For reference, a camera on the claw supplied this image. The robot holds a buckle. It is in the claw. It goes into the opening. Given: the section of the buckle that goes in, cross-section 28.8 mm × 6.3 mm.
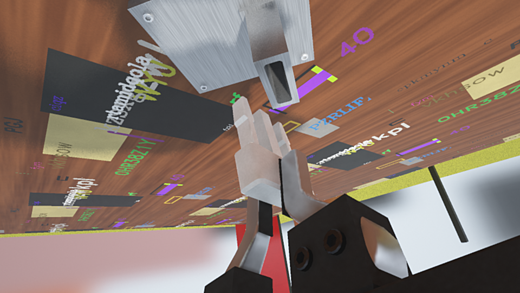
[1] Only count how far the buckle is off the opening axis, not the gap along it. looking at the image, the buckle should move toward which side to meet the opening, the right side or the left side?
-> the right side
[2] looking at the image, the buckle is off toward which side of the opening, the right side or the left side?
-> the left side
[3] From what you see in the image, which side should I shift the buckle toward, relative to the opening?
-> The right
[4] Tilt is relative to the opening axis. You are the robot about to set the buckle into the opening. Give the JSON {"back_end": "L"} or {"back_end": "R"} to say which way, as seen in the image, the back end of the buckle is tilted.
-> {"back_end": "R"}
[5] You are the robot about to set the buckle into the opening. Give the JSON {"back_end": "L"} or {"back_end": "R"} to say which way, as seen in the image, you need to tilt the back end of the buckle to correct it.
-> {"back_end": "L"}
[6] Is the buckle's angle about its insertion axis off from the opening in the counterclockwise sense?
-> Yes.
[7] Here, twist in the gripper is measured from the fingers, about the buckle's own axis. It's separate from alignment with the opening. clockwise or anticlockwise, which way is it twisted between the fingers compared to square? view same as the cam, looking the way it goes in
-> clockwise
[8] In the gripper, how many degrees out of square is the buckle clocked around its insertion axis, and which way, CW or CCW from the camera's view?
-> 10.5° CW
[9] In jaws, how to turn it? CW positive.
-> -10.5°
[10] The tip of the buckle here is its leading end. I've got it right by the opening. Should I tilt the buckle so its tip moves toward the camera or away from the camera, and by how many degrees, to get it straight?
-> Tip toward the camera, 14.9°
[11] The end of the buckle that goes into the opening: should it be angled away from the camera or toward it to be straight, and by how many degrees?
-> Toward the camera, 14.9°
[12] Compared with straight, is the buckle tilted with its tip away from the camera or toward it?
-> It's tilted with its tip away from the camera.
